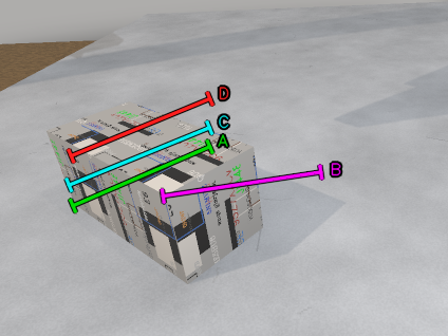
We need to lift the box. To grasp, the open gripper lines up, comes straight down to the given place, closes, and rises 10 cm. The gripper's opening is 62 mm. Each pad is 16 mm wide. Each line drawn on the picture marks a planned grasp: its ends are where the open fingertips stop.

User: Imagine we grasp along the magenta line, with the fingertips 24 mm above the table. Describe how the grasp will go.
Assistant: A finger hits the box on the way in.
